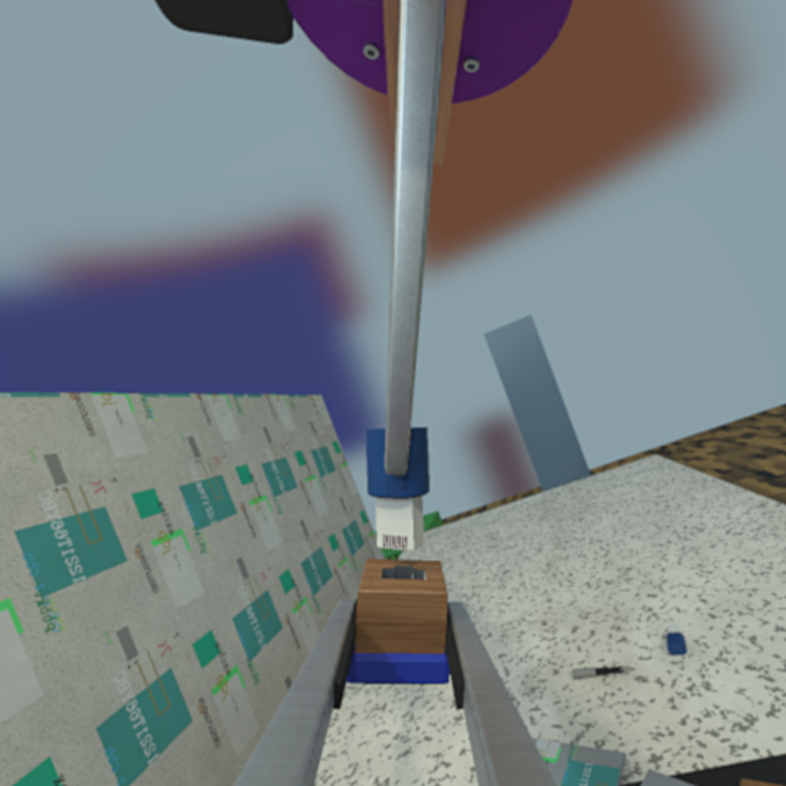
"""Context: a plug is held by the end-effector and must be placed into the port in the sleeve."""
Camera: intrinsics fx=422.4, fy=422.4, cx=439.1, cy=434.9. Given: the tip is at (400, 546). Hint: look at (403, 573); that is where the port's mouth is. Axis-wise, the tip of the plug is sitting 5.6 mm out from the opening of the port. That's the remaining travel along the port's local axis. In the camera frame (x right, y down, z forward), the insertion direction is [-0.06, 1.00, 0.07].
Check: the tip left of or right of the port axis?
Left

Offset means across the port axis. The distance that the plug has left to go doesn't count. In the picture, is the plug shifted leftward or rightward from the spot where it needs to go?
It's shifted leftward.

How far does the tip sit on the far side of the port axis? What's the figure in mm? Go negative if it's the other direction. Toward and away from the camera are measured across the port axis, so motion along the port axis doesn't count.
6.0

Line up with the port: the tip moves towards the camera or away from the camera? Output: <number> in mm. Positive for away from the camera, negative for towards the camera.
-6.0

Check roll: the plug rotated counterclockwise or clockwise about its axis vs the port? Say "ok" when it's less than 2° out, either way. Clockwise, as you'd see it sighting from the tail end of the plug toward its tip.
Clockwise

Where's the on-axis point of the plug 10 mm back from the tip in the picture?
(399, 511)

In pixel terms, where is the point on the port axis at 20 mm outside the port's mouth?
(407, 502)

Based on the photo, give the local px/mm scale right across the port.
3.7

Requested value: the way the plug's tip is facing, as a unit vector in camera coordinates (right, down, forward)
[0.03, 1.00, 0.03]

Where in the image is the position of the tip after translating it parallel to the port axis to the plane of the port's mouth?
(399, 565)

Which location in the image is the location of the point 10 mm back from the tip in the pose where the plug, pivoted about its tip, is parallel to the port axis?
(402, 511)
